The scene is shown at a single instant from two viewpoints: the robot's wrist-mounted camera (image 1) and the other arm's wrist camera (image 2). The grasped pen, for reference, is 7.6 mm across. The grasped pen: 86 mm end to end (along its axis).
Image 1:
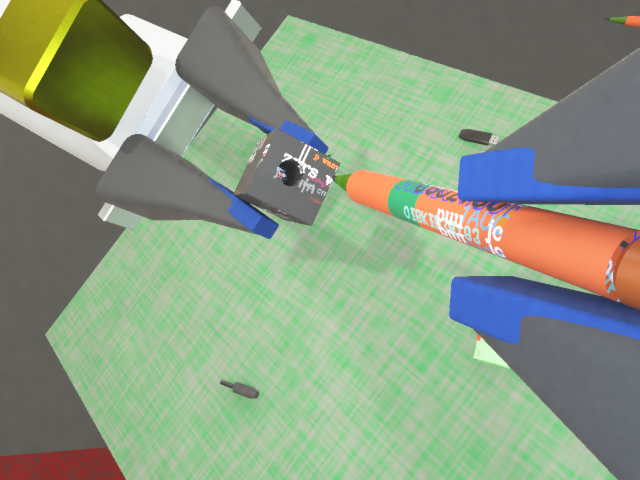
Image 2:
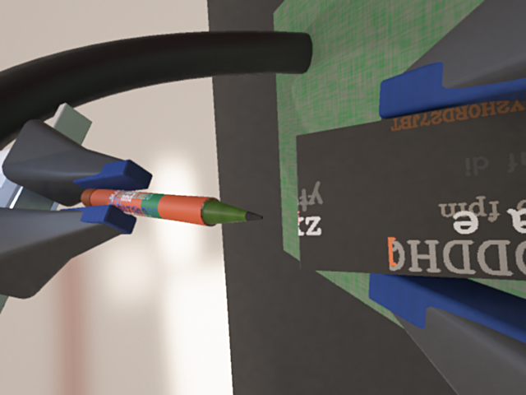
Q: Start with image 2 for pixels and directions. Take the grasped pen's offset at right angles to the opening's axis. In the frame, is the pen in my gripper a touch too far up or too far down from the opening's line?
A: down
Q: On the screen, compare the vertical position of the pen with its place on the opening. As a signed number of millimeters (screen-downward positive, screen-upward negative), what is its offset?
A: +1.3 mm
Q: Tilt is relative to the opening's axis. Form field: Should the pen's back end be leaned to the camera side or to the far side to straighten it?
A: The back end should be leaned 8° to the camera side.
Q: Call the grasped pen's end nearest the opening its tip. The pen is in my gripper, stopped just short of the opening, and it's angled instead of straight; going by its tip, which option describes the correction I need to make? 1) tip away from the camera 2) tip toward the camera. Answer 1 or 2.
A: 1
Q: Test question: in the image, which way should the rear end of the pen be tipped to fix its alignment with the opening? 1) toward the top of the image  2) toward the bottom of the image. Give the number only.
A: 2
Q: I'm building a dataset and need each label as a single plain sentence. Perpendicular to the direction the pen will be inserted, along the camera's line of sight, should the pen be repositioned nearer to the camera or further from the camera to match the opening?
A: It should be repositioned nearer to the camera.
